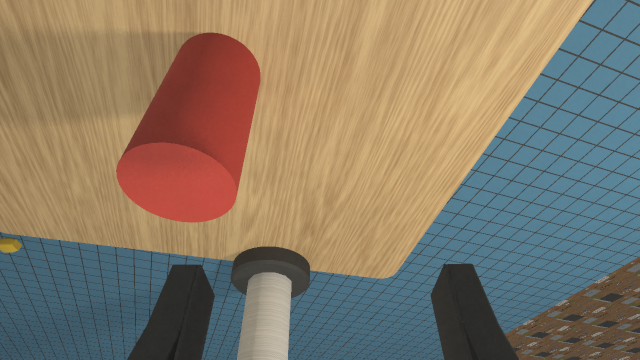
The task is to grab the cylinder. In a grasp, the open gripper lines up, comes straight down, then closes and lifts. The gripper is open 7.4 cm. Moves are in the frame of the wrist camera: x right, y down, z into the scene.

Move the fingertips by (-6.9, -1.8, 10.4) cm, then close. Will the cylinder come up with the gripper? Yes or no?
No
